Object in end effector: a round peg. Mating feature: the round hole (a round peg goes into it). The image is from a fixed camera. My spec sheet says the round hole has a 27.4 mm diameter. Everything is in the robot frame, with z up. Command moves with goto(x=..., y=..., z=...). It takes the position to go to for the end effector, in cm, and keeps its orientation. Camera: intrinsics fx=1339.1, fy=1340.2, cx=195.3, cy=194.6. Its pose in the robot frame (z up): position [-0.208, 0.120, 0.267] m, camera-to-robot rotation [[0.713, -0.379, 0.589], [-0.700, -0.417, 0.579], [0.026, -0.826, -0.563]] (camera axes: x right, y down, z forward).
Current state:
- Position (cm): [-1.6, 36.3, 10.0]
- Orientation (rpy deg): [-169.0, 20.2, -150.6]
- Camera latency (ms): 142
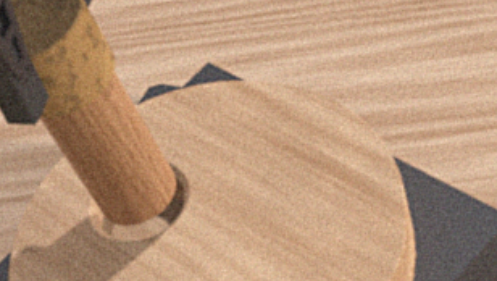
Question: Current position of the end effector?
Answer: [-1.6, 36.3, 10.0]

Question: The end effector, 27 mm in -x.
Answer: goto(x=-4.3, y=36.3, z=10.0)
